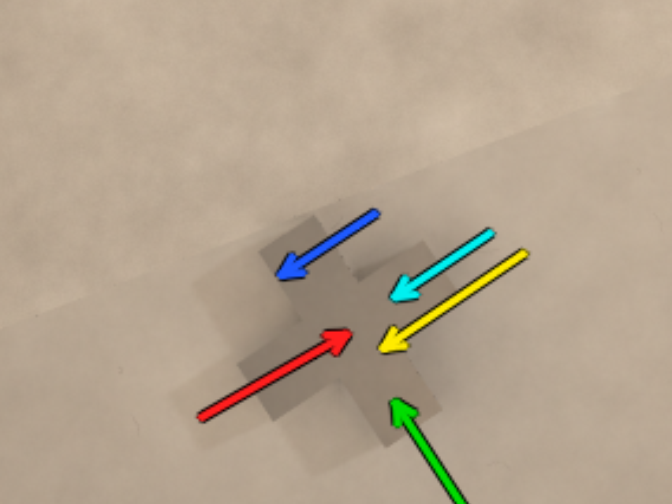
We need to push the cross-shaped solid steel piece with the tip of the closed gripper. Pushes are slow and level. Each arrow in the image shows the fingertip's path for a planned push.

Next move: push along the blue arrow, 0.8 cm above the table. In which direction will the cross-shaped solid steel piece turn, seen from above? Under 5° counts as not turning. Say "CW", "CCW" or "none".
CCW
